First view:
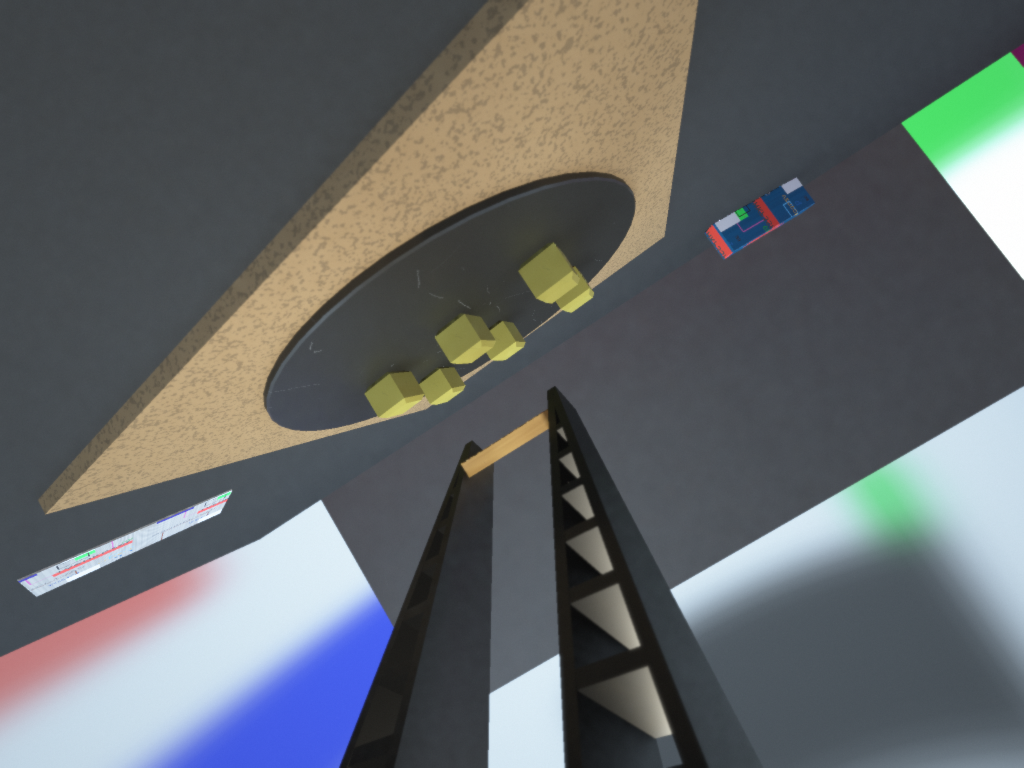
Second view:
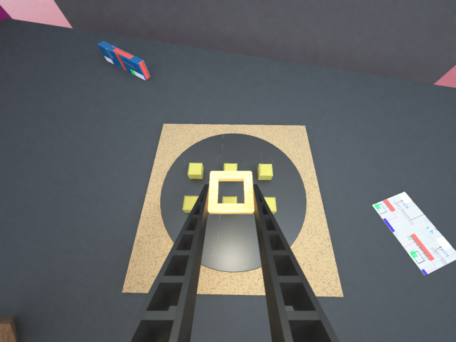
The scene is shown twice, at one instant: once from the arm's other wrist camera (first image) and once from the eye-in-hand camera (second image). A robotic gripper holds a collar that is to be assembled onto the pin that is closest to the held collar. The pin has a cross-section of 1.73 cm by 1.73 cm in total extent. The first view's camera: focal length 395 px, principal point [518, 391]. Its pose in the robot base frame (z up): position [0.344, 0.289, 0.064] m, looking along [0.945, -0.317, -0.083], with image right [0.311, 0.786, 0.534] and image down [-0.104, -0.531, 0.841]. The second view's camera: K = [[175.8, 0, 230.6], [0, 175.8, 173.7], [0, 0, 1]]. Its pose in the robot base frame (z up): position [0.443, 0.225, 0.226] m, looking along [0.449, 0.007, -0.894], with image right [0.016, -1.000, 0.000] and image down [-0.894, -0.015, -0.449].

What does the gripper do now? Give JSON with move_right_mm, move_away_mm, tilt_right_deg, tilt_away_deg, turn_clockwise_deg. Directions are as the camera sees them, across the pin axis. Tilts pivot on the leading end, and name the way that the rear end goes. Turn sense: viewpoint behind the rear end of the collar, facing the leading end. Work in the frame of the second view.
{"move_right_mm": -1.6, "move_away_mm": 1.7, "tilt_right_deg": 0, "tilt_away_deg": 0, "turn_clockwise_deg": 1}
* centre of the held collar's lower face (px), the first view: [516, 428]
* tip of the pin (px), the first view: [476, 355]
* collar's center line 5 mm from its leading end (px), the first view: [523, 438]
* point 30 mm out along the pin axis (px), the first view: [512, 412]
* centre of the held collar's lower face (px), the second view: [231, 192]
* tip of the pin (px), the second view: [229, 202]
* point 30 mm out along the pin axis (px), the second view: [229, 193]
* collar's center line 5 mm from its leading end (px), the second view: [231, 191]
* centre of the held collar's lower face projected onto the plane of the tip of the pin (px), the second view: [231, 204]
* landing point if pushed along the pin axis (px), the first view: [472, 357]
